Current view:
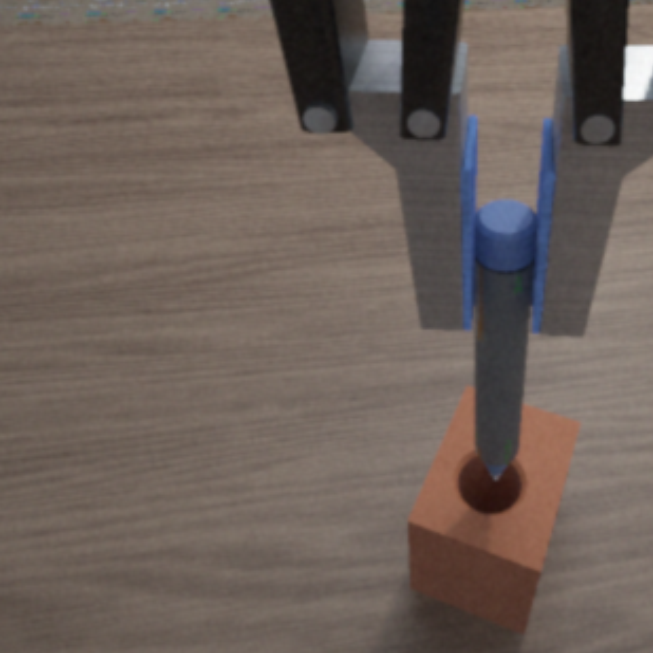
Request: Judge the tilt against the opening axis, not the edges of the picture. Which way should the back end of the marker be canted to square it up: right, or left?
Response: It should be canted right.
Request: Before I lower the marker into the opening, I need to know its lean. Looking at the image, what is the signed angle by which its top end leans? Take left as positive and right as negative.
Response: 2.5°
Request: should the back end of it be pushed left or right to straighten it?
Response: right
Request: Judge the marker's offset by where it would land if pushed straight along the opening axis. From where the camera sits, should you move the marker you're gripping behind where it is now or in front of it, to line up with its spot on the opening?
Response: In front
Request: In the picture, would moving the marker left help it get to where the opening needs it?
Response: Yes
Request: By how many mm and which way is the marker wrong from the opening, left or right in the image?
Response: 1.4 mm right
